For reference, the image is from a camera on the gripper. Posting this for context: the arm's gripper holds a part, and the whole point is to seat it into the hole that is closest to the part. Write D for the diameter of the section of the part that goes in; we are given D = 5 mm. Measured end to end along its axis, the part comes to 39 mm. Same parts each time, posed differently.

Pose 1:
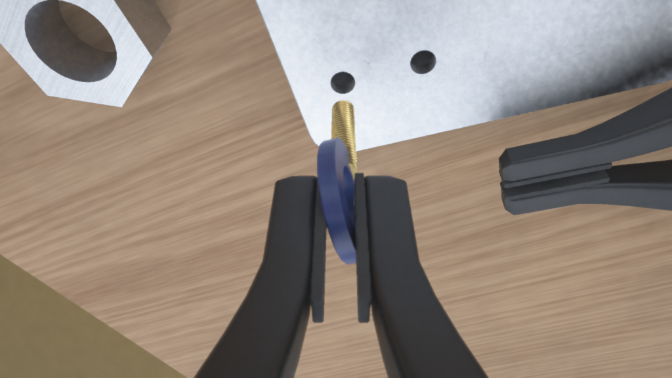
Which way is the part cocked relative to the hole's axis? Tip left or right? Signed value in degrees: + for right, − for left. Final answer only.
0

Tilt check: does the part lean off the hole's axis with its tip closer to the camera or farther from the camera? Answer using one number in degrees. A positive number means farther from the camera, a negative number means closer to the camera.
0

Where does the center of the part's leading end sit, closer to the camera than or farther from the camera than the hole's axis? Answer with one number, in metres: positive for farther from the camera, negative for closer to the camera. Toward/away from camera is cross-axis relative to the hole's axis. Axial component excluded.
0.000

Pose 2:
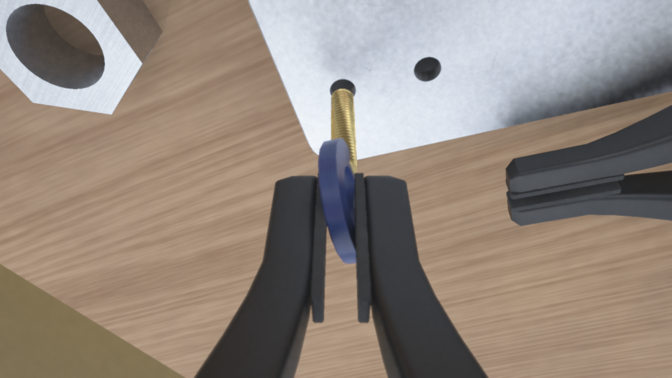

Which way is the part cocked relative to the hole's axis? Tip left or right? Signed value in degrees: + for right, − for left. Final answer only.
0

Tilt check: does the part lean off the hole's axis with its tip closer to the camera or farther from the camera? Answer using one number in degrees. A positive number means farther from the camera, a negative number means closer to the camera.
-5

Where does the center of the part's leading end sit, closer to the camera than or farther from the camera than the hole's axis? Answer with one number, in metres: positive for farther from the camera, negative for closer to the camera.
-0.002

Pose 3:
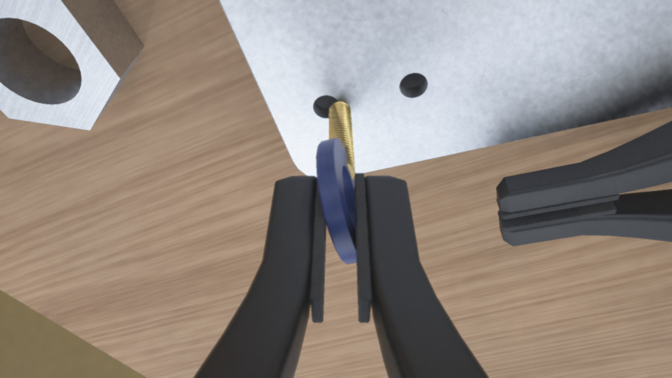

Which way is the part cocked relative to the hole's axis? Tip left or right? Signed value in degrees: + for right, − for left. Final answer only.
-1

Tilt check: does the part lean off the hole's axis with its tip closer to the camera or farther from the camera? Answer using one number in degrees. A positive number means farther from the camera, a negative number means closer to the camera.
1

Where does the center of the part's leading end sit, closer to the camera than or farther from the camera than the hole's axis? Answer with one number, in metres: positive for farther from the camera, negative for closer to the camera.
0.001

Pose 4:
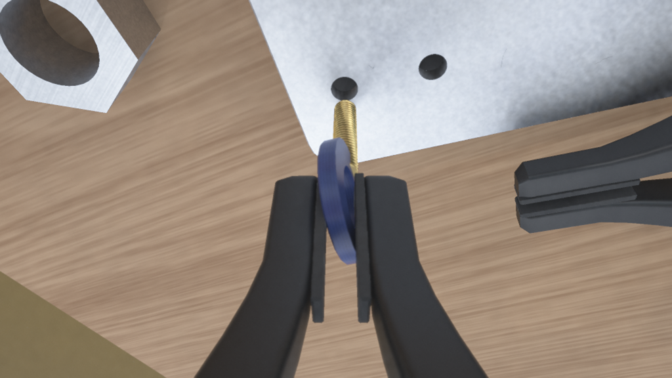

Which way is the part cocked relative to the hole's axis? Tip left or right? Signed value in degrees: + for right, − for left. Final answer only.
0

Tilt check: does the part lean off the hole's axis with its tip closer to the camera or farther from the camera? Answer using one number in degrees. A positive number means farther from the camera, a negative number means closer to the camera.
0

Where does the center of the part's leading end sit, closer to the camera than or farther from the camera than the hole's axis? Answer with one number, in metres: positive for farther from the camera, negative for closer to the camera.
0.004

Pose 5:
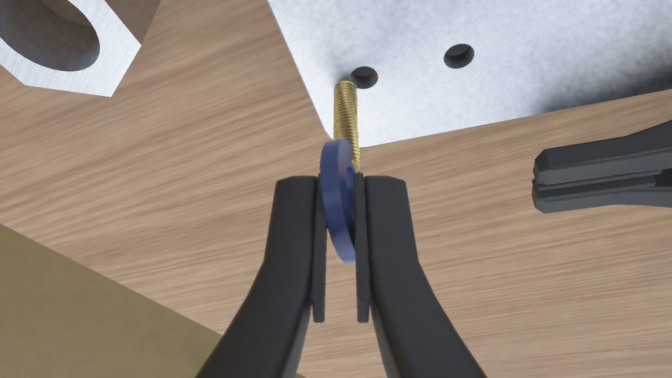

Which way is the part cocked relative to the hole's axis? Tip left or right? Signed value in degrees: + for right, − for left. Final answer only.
0

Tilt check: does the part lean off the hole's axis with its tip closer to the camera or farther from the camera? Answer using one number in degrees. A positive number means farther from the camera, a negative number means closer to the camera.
0

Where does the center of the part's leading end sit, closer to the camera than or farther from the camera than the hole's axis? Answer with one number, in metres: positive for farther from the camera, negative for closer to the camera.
0.003

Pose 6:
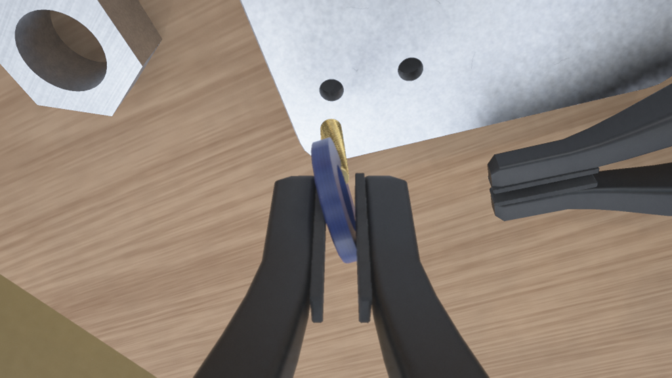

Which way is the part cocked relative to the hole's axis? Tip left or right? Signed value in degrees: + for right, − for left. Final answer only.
-3

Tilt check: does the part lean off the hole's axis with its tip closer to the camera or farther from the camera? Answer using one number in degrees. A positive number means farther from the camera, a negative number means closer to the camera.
8

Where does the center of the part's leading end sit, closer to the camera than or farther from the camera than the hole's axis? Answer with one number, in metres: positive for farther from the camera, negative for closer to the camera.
0.003
